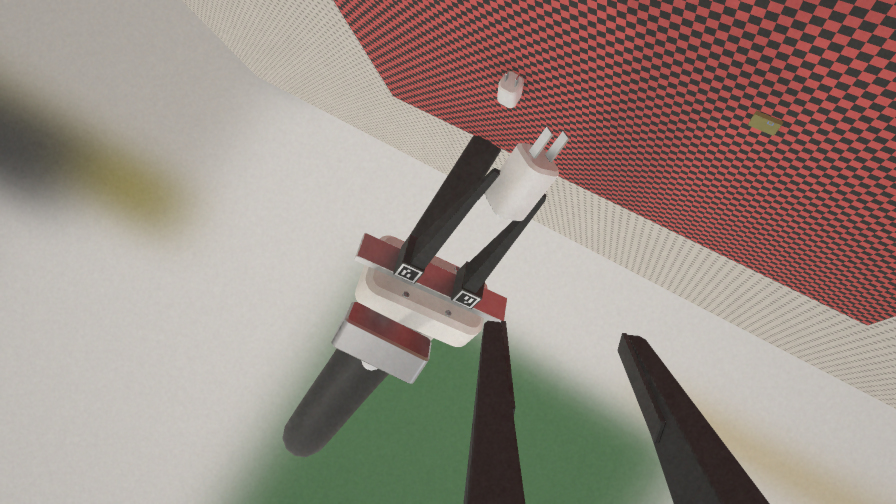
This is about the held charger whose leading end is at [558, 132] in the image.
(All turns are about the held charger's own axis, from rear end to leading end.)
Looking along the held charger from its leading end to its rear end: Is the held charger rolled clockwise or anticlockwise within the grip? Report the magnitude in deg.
Anticlockwise, 28 degrees
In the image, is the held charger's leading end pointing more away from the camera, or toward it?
Toward
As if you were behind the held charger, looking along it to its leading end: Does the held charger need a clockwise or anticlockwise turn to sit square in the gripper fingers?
Anticlockwise
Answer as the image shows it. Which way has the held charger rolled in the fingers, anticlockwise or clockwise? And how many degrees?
Anticlockwise, 28 degrees
